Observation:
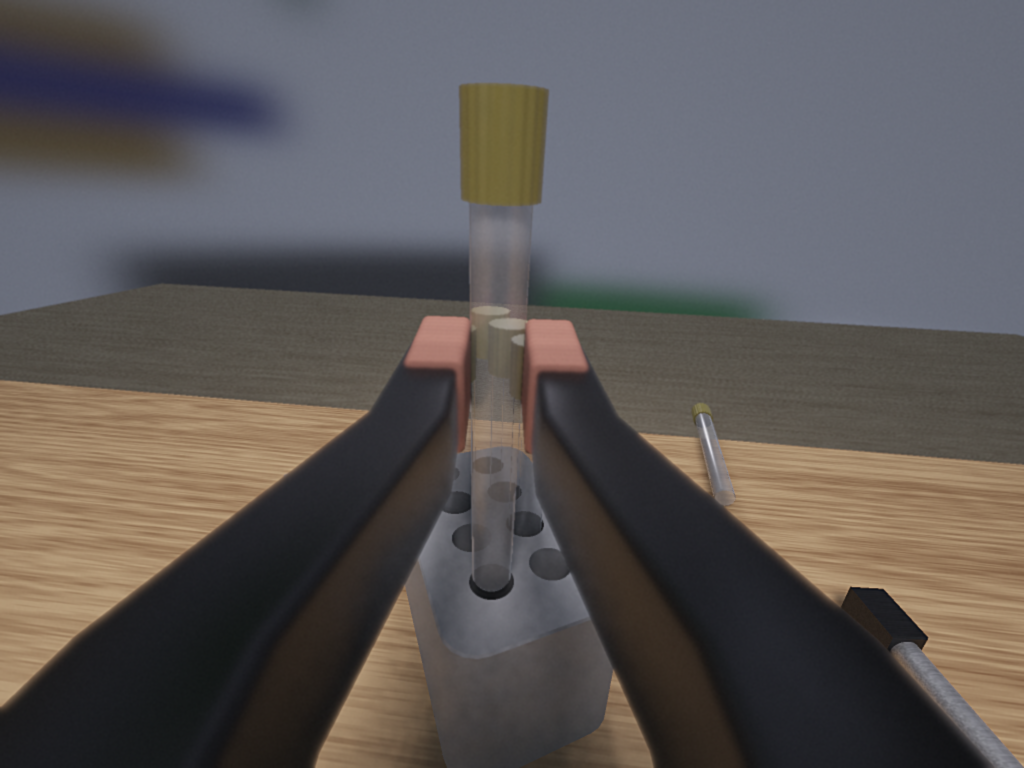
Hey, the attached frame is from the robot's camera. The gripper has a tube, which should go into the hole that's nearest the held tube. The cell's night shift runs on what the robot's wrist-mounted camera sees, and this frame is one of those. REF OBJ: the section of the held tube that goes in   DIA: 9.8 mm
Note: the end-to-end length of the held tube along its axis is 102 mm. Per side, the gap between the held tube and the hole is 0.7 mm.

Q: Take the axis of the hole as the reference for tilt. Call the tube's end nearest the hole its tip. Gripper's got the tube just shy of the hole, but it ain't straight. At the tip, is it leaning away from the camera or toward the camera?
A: Away
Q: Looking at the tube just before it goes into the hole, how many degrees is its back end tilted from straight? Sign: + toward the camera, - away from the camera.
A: +7°
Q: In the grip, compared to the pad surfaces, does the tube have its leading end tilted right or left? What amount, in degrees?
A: 0°
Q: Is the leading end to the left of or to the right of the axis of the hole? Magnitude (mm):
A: 0.1 mm left
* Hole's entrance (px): [491, 581]
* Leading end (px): [491, 575]
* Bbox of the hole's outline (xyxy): [469, 563, 514, 600]
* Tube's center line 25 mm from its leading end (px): [493, 503]
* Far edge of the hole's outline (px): [492, 563]
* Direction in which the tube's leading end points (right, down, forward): [-0.04, 0.87, 0.49]
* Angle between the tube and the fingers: 90°
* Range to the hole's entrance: 12.0 cm
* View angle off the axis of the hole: 43°
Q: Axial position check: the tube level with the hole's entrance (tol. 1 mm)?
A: Yes
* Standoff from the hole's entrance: 0.7 mm
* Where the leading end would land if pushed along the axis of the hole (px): [491, 577]
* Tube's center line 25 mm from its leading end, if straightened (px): [493, 494]
